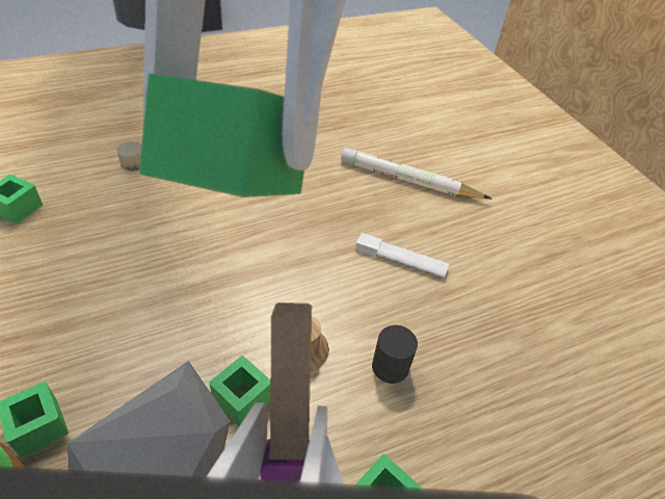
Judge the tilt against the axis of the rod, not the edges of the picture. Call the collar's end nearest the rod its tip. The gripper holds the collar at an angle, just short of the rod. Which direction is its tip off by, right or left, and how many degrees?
Left, 7.8 degrees
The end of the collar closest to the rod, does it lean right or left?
It leans left.
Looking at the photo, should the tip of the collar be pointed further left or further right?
It should be pointed further right.
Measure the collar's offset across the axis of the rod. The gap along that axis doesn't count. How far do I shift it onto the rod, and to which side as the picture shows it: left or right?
14 mm to the right
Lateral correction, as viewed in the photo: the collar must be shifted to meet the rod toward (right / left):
Right
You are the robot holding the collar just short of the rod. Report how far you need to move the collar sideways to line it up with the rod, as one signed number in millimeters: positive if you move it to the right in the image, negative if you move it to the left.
+14 mm
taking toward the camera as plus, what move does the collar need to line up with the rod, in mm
+3 mm
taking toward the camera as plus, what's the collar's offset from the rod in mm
-3 mm
